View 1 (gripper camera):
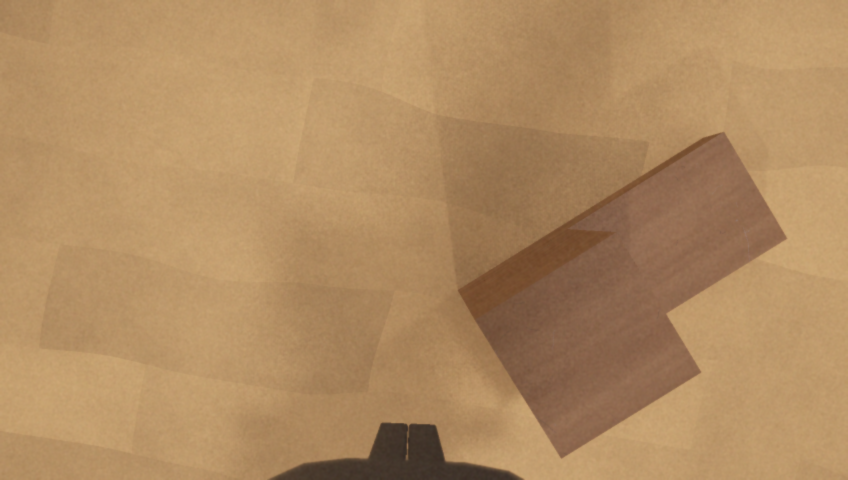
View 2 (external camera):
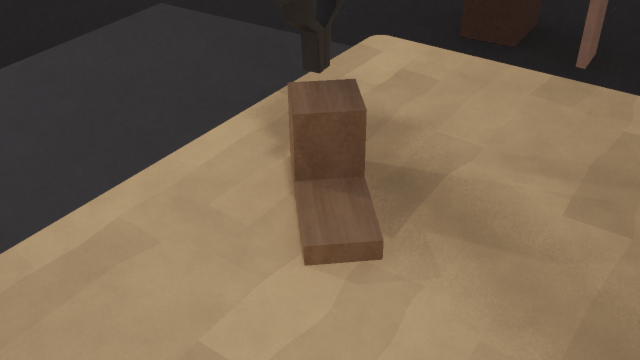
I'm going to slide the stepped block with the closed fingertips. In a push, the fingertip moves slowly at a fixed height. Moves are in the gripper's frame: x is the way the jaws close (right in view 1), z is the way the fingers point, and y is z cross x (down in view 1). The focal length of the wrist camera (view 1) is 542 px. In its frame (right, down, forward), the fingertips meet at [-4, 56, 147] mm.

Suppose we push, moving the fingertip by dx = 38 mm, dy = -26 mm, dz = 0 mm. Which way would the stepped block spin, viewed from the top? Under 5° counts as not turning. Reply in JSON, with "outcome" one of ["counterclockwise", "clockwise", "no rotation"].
{"outcome": "no rotation"}

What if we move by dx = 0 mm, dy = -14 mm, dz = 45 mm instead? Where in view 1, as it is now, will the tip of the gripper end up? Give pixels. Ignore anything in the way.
[411, 353]

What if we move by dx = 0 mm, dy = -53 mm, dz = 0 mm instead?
[415, 251]

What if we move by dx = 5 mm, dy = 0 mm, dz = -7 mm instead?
[428, 459]

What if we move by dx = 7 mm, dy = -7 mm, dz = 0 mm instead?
[433, 423]
